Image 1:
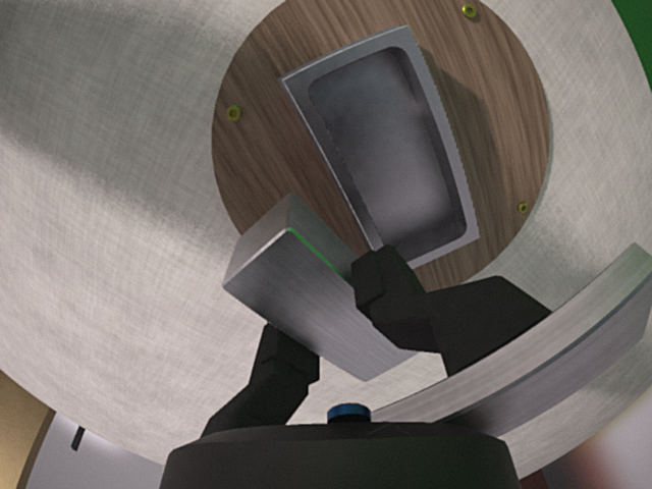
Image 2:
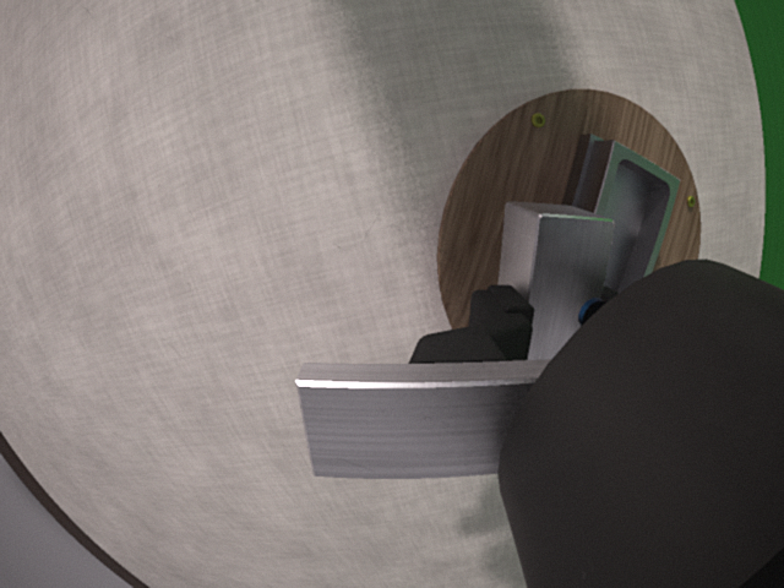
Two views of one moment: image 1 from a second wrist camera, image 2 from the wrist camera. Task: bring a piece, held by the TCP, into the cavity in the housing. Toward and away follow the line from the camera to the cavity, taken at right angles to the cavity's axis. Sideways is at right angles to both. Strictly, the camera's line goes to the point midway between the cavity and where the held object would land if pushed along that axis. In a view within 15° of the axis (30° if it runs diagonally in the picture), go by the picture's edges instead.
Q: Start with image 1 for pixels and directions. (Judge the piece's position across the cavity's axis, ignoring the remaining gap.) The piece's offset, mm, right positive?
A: -31.5 mm
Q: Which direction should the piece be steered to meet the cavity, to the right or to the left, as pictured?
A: It should be steered to the right.
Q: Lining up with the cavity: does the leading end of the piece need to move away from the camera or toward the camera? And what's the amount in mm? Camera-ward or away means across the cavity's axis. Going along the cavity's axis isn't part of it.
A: toward, 26.7 mm
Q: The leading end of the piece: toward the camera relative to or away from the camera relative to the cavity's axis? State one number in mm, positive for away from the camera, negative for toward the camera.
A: +26.7
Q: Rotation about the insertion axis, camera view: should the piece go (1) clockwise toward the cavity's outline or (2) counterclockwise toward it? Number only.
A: 1
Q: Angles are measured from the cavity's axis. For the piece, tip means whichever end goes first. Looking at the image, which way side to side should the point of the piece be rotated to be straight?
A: Right
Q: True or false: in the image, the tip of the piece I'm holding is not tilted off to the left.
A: False
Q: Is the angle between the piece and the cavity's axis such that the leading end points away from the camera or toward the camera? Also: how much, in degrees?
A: toward, 1 degree
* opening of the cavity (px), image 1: (401, 166)
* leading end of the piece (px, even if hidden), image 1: (329, 277)
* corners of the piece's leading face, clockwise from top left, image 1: (237, 241), (292, 191), (404, 305), (355, 336)
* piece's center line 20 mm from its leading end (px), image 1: (335, 322)
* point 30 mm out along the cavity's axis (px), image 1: (441, 208)
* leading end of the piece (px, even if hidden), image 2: (529, 295)
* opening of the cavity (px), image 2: (623, 254)
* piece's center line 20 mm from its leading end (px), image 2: (558, 323)
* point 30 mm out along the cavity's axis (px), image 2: (679, 282)
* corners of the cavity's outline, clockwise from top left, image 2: (620, 155), (672, 185), (616, 340), (562, 328)
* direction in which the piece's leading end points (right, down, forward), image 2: [-0.06, -0.38, 0.92]
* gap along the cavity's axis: 3.8 mm
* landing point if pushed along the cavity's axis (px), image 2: (525, 291)
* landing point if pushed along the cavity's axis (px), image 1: (329, 271)
